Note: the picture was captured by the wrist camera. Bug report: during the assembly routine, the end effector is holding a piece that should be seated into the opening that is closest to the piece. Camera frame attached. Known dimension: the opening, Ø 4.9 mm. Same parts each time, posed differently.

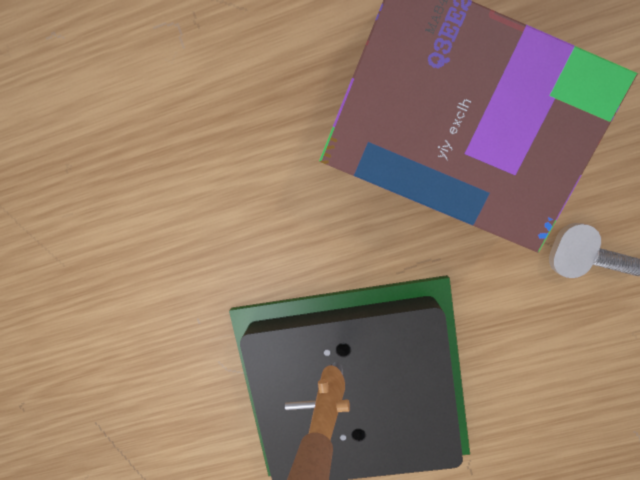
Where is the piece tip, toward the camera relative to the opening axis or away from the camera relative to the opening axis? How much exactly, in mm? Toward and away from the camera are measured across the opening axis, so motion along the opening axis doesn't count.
3.0 mm away
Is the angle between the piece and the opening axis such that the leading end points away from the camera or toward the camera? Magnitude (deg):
3° away

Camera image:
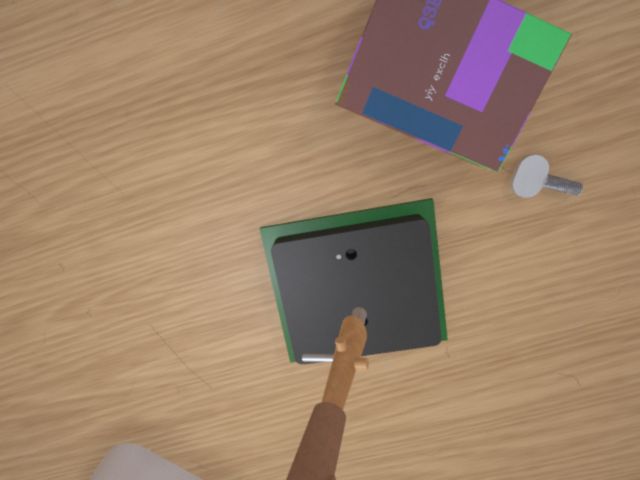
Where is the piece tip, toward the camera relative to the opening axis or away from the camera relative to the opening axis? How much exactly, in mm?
0.1 mm away
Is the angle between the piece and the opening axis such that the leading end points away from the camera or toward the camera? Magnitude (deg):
7° toward
